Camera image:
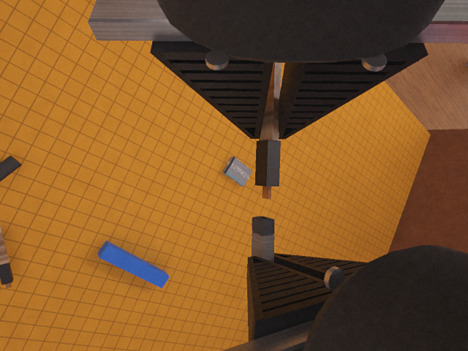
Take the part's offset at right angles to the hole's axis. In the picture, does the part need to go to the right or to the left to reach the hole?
It needs to go to the left.

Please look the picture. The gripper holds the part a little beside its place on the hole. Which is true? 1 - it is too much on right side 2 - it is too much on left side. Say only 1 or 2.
1
